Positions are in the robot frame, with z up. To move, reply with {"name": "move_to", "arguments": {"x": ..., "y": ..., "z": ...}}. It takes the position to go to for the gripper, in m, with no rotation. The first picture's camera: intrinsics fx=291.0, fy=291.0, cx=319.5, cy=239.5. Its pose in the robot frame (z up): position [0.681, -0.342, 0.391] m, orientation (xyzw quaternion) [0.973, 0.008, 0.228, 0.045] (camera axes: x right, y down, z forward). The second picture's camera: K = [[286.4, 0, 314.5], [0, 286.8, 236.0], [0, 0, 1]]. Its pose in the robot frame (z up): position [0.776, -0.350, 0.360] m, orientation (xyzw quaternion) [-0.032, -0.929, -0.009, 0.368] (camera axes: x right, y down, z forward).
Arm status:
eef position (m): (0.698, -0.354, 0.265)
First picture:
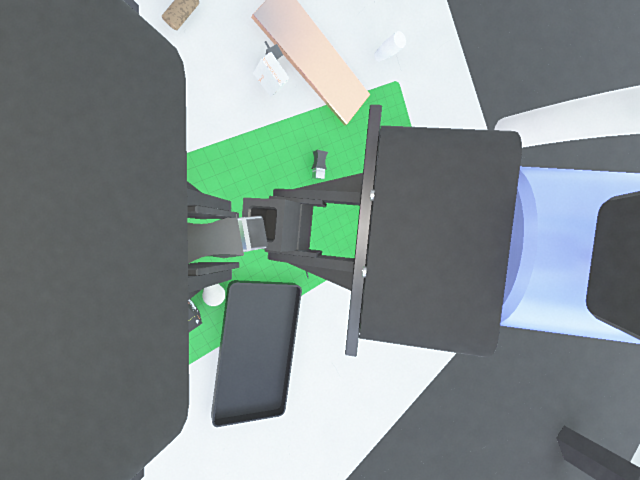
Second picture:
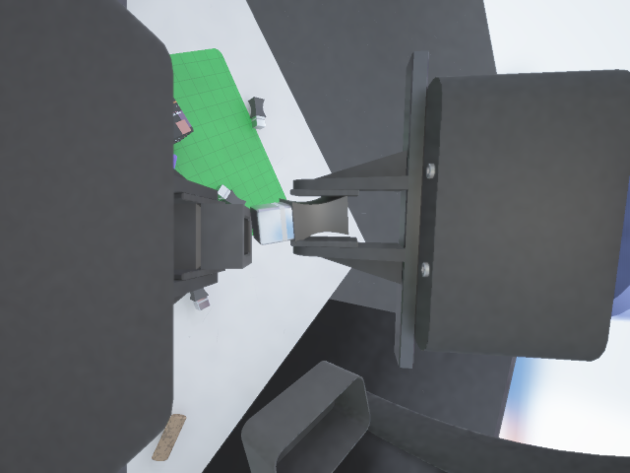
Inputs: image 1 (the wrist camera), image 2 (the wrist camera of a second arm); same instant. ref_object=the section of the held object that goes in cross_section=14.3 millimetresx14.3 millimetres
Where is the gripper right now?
(0.698, -0.354, 0.265)
